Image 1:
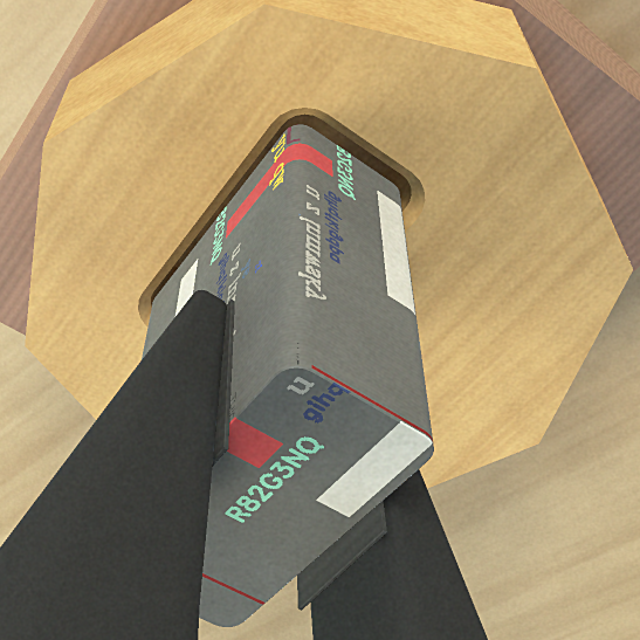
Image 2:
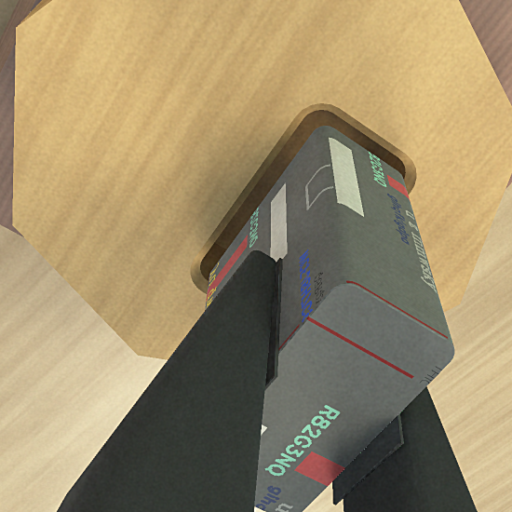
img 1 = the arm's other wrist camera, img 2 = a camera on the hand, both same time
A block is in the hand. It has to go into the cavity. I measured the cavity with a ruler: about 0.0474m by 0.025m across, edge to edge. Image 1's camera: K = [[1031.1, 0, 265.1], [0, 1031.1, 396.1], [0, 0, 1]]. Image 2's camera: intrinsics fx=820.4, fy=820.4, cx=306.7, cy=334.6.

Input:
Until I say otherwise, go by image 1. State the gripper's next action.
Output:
It's lined up and straight, so guide it straight in.

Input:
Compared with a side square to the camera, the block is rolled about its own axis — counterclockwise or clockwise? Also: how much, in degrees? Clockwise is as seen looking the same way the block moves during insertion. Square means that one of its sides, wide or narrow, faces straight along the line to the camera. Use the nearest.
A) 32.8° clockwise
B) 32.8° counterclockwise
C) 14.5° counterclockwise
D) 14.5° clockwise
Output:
A
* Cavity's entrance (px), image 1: (275, 257)
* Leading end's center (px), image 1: (270, 253)
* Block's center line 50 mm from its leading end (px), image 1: (260, 459)
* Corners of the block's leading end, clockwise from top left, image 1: (295, 116), (407, 192), (250, 367), (146, 308)
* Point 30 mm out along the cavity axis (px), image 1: (270, 367)
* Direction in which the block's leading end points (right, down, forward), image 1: [0.03, -0.65, 0.76]
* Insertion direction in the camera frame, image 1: [0.03, -0.64, 0.76]
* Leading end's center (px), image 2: (303, 231)
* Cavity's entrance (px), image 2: (299, 226)
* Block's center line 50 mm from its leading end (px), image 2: (311, 376)
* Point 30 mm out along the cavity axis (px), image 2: (302, 304)
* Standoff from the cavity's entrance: 0.3 mm
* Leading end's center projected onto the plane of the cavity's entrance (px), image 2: (303, 230)
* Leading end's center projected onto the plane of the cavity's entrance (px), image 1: (270, 252)

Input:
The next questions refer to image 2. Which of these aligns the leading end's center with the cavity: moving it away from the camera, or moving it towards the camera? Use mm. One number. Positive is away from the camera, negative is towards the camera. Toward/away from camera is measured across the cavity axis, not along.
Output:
-1.0

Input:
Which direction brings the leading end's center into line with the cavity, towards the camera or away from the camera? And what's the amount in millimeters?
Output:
Towards, 1.0 mm

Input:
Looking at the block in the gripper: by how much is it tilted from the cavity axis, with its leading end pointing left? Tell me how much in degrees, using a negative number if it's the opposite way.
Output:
0.2

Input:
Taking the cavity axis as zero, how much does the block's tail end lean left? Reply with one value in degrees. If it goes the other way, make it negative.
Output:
-0.2
